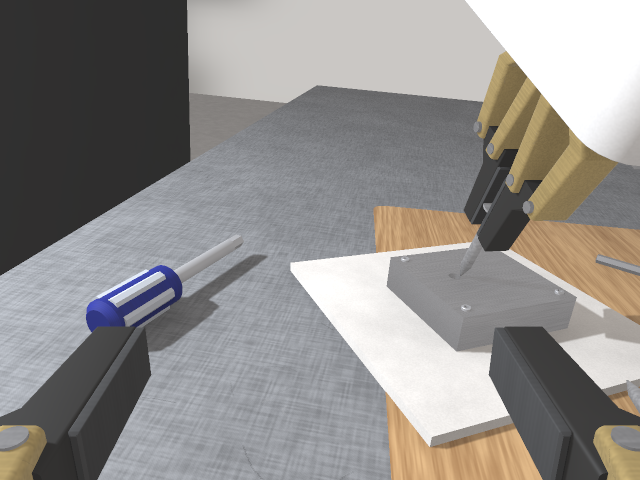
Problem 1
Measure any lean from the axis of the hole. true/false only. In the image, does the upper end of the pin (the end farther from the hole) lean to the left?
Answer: false
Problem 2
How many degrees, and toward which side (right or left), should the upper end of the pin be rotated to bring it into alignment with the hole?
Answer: 12° to the left
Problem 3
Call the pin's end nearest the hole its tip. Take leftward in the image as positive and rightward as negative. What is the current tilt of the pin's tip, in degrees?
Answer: 12°
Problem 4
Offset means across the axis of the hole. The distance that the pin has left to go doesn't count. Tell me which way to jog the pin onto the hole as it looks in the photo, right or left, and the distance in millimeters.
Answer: Left, 2.7 millimeters
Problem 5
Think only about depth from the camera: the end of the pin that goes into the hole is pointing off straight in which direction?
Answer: Away from the camera
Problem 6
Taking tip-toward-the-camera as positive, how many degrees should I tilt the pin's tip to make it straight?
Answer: 21 degrees
